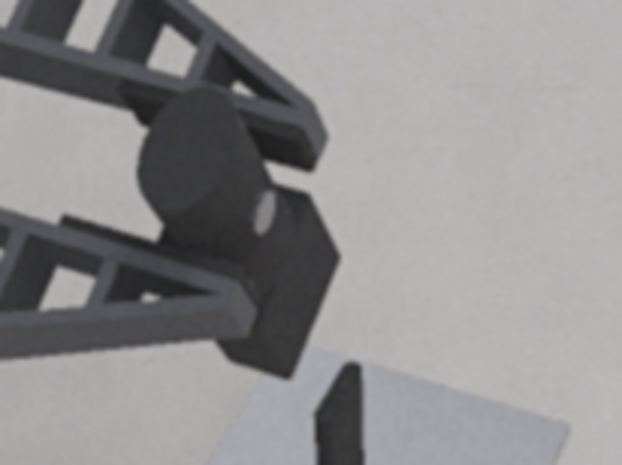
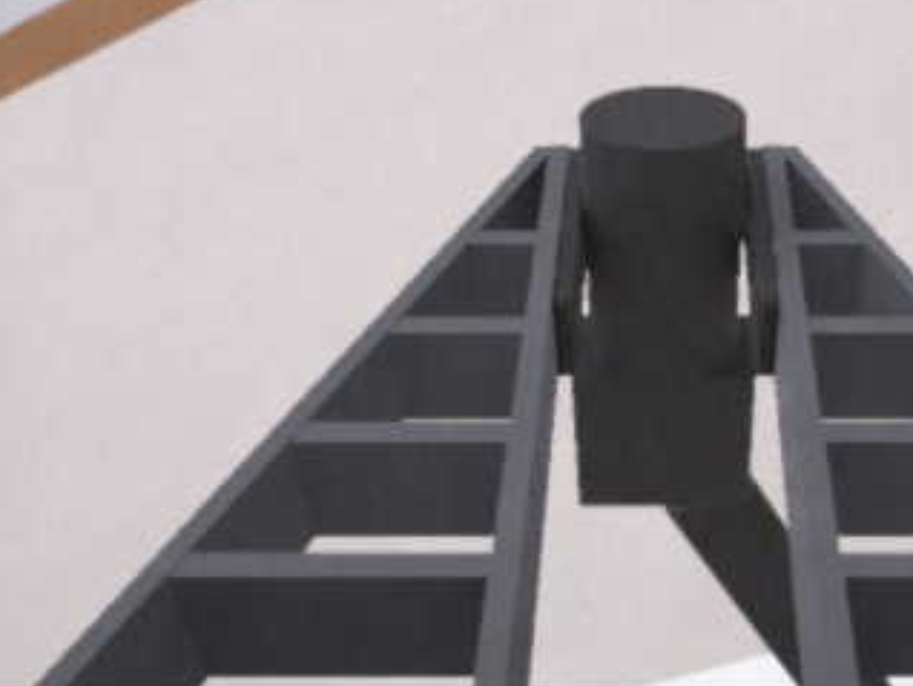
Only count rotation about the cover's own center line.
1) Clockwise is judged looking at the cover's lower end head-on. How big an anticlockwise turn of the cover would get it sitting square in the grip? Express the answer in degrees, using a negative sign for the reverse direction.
0
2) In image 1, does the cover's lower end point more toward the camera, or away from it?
Away
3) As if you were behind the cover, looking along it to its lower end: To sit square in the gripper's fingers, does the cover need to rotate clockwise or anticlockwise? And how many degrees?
0 degrees
